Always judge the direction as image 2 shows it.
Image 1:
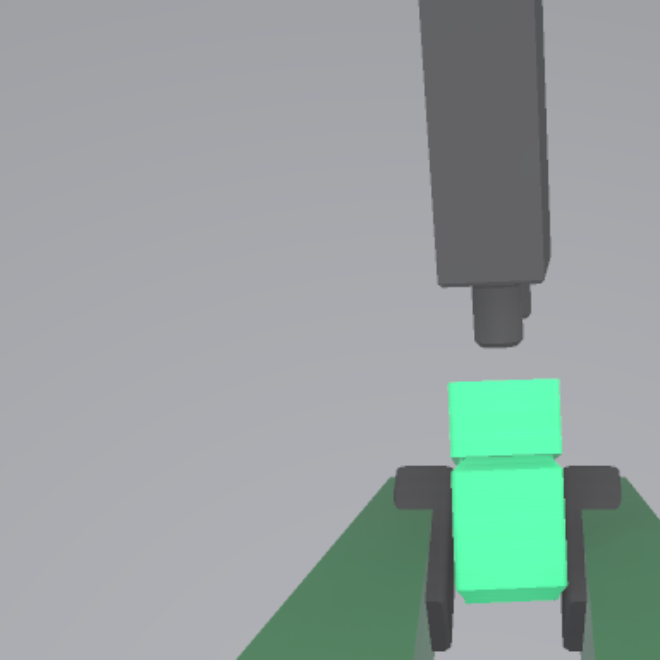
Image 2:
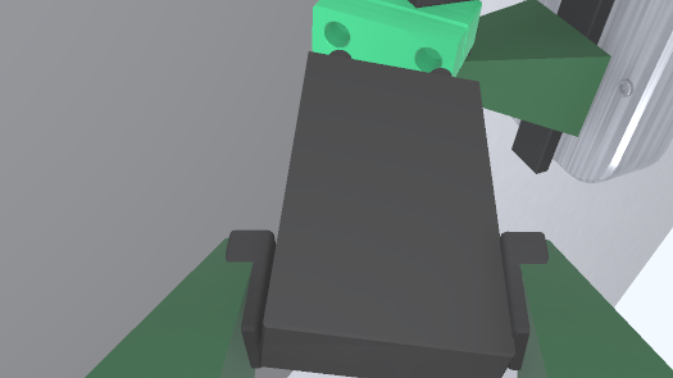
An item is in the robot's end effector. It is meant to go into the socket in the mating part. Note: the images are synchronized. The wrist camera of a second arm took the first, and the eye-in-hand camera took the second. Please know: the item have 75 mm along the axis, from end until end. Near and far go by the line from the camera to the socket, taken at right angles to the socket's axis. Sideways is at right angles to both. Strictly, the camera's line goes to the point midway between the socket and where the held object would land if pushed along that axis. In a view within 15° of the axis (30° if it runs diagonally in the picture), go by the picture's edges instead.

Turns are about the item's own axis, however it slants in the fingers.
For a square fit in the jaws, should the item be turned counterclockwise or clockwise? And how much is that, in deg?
11 degrees counterclockwise
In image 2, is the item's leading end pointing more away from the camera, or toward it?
away
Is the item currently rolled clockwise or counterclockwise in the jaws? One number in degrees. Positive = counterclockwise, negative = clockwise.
-11
